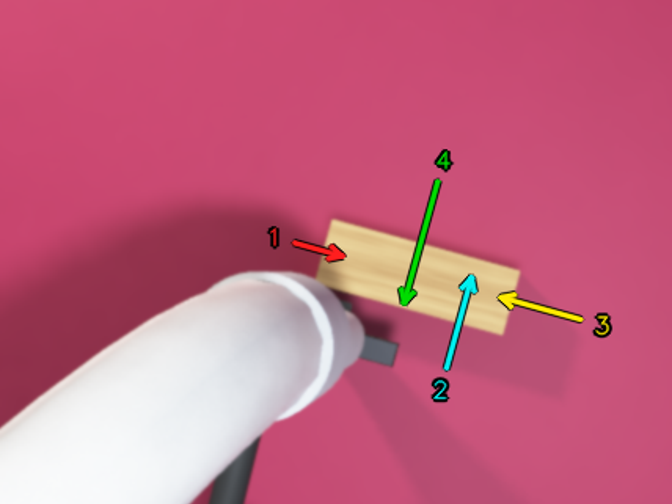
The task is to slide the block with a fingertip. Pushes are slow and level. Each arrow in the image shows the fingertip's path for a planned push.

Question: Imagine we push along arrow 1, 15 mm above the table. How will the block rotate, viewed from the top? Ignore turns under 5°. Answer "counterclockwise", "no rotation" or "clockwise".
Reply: no rotation
